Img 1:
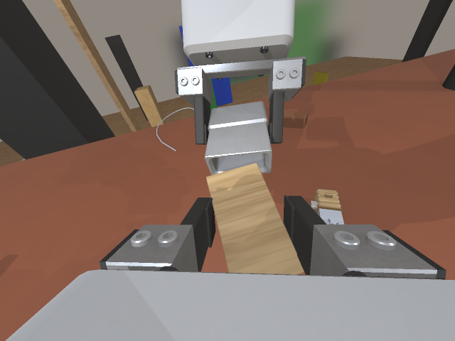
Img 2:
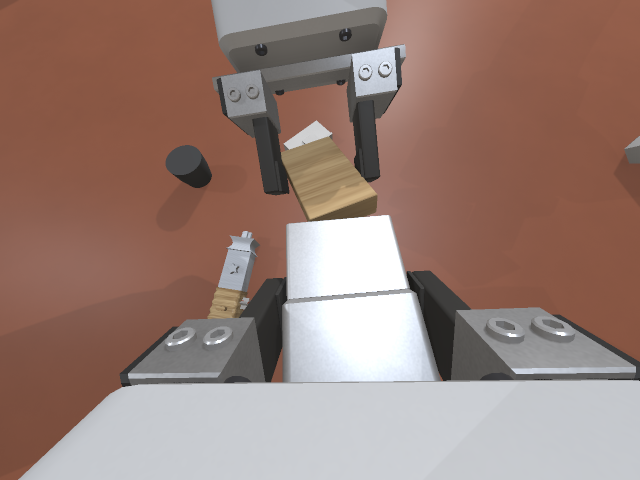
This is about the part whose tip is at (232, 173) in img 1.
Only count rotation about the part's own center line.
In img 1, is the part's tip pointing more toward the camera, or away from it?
away
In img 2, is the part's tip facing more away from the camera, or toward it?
toward
